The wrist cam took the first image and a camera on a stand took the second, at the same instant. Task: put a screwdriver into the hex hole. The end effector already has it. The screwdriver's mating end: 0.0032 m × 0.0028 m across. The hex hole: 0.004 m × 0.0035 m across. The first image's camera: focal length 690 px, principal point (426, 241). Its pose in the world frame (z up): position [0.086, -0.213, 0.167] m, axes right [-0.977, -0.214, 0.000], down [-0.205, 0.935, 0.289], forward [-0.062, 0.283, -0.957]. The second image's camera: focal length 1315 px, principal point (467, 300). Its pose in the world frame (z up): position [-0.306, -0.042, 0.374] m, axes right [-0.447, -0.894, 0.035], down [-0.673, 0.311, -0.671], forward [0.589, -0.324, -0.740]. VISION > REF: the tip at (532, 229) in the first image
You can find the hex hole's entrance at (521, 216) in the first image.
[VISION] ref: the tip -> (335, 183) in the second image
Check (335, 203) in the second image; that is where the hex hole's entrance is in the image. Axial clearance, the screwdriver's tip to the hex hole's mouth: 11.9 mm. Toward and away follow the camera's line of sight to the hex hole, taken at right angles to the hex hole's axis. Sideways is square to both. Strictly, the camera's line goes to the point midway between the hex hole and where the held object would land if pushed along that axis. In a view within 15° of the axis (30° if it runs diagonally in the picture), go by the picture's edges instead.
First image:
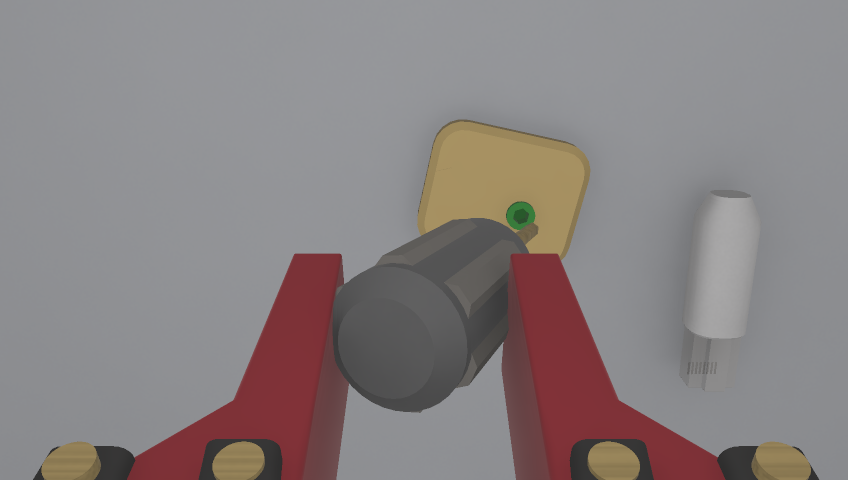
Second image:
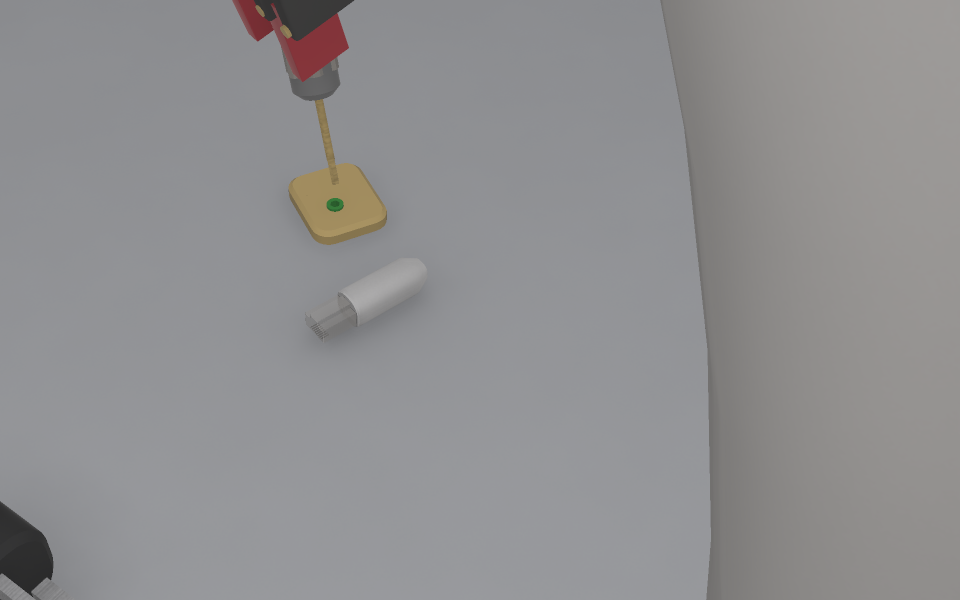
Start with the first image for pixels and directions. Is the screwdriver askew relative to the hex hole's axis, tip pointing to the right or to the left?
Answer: Right
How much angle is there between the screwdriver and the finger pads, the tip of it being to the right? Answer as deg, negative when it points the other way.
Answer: +21
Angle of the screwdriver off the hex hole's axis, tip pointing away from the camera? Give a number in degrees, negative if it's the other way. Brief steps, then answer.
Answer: Tip at (532, 229)
50 mm back along its center line: (461, 287)
If it were straight, that would be at (580, 318)
The difference has a component of 72.6 px nearer to the camera
At about 6.02 px/mm, that's 72.6 / 6.02 = 12.1 mm
Its rear end leans asin(12.1 / 50) = 14° that way, so its tip points further from the camera
Final answer: +14
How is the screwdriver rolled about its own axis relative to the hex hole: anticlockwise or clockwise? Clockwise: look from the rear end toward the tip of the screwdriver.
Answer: Anticlockwise
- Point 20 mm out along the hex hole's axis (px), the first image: (533, 240)
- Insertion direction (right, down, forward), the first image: [0.00, -0.29, 0.96]
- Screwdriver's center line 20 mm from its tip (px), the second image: (326, 135)
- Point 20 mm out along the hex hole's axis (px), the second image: (333, 166)
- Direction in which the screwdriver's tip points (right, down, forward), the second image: [0.14, 0.87, 0.47]
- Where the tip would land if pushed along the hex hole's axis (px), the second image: (336, 204)
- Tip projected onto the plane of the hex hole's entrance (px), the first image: (524, 215)
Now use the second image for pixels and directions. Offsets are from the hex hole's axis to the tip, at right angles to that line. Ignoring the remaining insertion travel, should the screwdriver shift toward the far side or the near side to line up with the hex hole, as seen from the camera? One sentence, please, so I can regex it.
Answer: It should shift toward the far side.
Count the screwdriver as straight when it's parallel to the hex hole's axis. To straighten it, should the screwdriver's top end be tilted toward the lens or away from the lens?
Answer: Toward the lens, 20 degrees.
